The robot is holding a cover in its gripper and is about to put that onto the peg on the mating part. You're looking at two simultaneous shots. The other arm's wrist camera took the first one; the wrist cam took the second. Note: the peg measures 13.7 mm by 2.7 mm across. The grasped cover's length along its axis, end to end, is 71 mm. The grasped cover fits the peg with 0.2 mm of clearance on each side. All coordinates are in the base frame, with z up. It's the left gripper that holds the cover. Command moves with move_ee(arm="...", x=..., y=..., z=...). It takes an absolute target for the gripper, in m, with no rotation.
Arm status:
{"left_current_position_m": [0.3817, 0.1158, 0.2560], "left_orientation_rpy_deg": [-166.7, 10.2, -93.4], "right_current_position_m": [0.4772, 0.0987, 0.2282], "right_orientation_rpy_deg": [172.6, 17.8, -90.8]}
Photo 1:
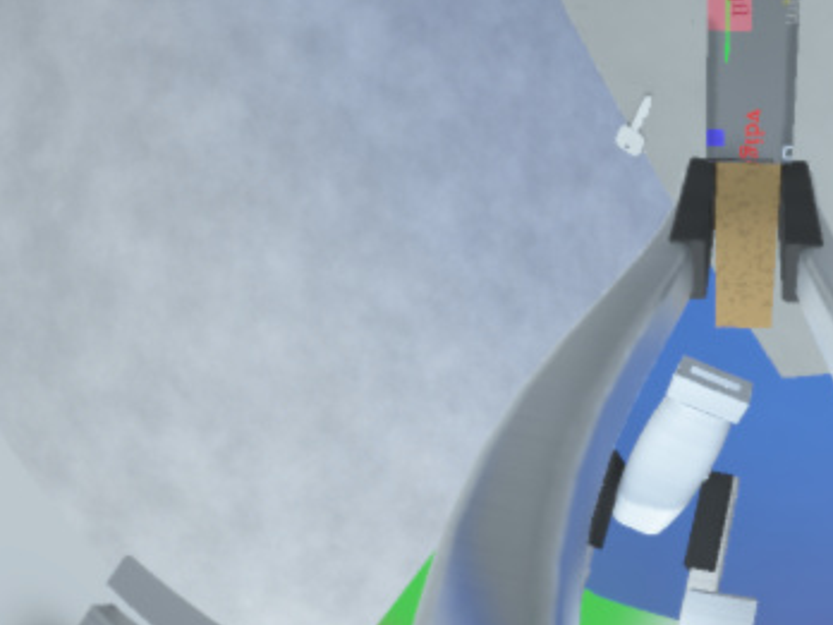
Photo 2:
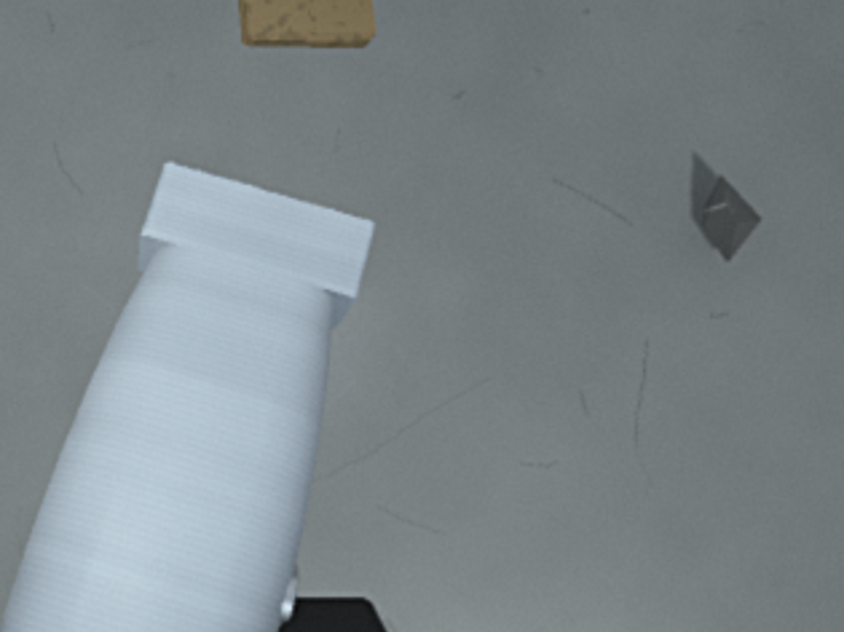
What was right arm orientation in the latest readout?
[172.6, 17.8, -90.8]
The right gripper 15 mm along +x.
move_ee(arm="right", x=0.4922, y=0.0987, z=0.2282)
